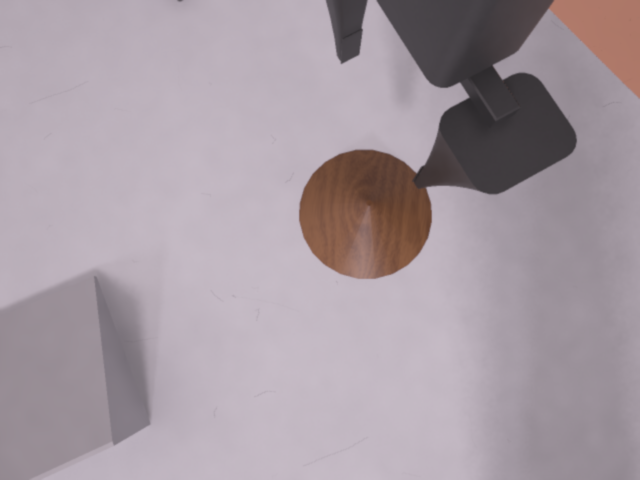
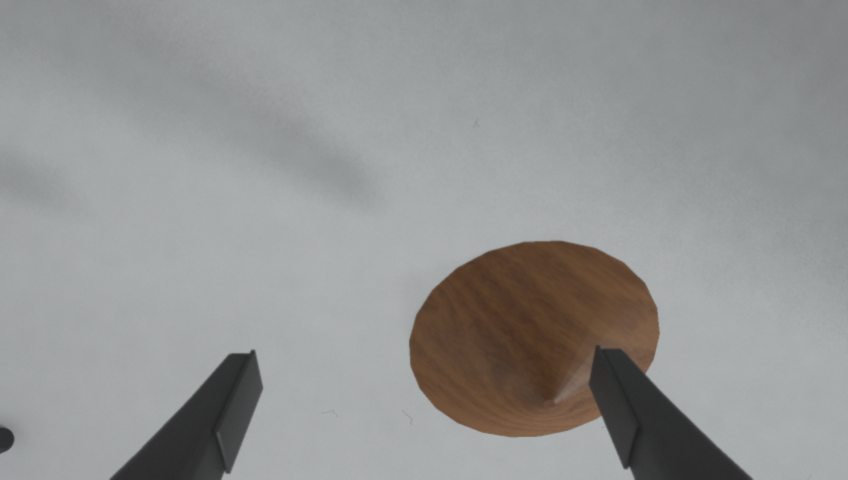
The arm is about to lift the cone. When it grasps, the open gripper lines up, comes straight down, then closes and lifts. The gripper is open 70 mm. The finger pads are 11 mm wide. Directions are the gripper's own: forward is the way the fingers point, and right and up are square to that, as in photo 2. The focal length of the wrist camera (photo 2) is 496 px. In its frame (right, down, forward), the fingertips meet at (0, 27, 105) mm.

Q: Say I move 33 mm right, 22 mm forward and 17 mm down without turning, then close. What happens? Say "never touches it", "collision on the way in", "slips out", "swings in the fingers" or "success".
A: slips out

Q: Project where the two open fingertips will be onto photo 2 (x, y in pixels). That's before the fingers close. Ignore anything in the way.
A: (416, 356) and (679, 353)
